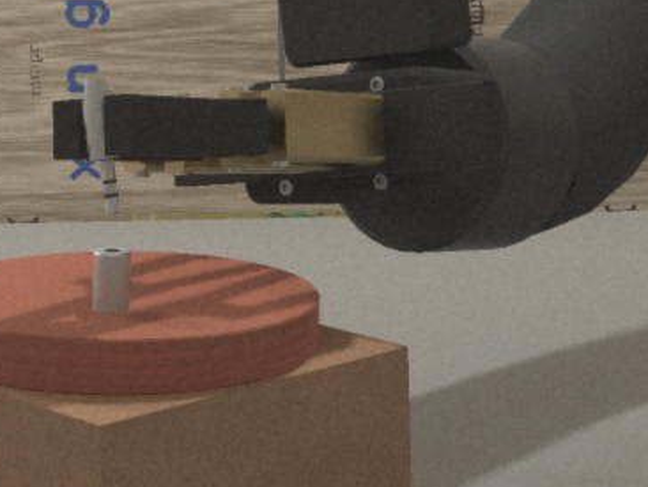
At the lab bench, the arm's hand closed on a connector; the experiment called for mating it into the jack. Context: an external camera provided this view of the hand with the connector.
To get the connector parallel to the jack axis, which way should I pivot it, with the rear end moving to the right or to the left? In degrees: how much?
right, 9°
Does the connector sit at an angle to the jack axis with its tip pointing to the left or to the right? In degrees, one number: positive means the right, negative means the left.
9
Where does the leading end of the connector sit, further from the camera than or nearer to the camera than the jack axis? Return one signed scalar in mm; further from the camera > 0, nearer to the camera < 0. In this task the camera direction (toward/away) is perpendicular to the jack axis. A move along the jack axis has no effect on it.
0.0
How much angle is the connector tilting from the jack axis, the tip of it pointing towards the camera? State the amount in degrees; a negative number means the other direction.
8
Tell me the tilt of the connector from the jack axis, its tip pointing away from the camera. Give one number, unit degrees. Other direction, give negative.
-8
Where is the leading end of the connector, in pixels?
[113, 213]
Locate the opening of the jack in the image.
[112, 250]
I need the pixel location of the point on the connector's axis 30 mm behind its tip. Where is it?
[98, 95]
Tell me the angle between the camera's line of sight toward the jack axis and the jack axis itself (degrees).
78°
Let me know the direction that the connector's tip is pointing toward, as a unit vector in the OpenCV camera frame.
[0.13, 0.99, -0.03]
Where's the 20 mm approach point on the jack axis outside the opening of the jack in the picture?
[114, 172]
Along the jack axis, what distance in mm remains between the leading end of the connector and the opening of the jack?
9.4 mm
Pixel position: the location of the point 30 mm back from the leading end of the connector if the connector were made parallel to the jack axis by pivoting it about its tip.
[116, 95]
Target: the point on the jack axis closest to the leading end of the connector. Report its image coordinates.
[113, 213]
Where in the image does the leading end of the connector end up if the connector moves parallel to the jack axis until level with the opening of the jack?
[112, 250]
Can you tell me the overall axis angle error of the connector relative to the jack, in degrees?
12°
